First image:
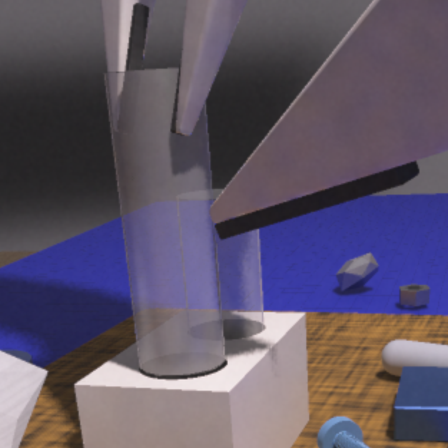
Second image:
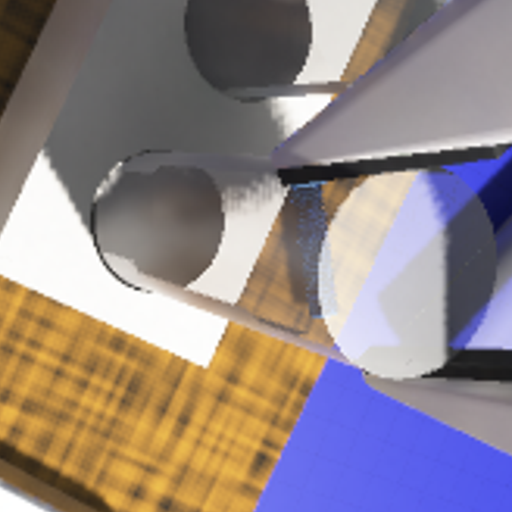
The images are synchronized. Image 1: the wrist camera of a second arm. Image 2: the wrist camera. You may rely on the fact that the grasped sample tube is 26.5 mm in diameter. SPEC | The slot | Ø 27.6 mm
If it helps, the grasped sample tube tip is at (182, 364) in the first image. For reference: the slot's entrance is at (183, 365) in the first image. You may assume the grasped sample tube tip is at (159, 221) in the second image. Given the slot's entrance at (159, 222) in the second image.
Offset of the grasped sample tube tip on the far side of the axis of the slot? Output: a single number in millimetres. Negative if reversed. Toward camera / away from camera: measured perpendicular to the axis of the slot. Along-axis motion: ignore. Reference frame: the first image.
0
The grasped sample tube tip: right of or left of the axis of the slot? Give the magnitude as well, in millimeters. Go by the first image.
0 mm
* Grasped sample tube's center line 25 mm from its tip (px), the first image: (174, 283)
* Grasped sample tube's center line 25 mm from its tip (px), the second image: (214, 232)
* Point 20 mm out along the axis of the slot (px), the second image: (202, 231)
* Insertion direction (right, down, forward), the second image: [-0.46, -0.17, 0.87]
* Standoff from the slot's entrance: 0 mm
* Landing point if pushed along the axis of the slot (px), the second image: (159, 221)
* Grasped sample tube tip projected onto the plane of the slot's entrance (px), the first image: (182, 365)
